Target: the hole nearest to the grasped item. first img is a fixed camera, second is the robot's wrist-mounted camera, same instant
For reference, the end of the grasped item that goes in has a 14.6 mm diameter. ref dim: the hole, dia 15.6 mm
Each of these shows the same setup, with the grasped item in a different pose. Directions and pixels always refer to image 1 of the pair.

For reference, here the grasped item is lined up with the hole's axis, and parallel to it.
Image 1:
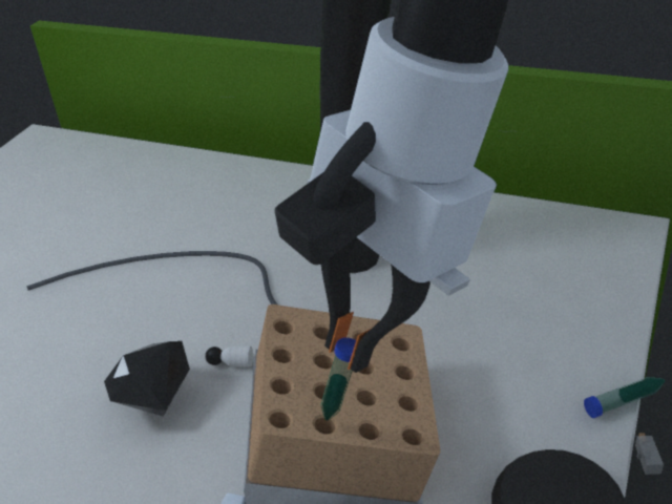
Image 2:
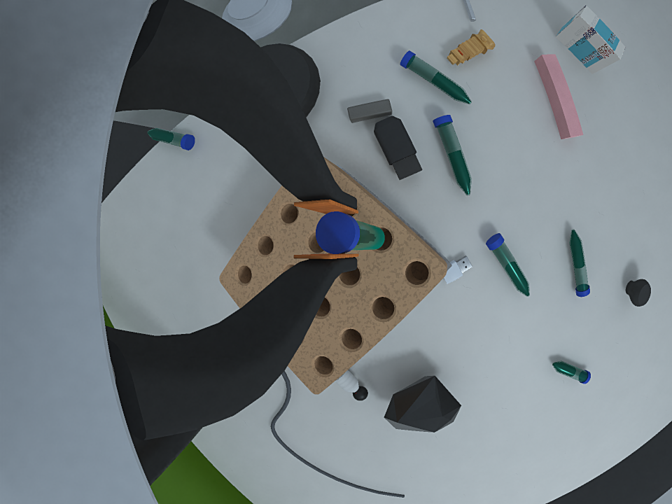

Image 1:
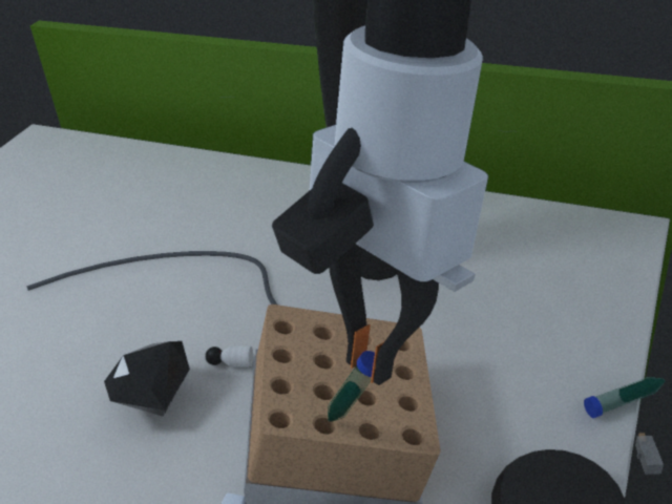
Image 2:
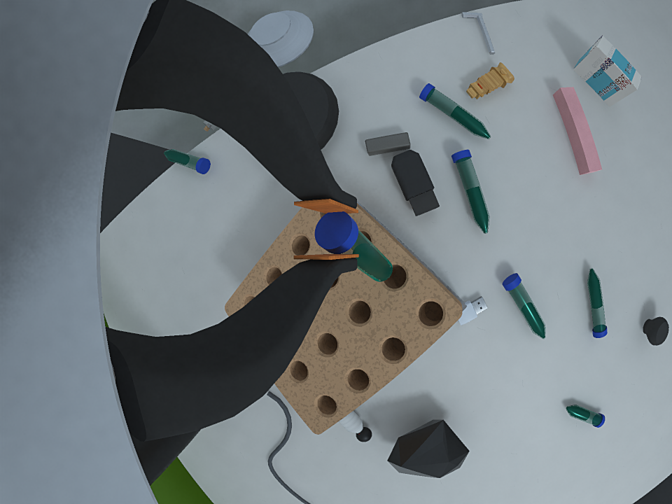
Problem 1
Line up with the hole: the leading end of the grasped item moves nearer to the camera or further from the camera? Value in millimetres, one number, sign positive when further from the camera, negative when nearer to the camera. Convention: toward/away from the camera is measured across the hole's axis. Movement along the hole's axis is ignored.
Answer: -3

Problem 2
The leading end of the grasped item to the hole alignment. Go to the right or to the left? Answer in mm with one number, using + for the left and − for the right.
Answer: 2
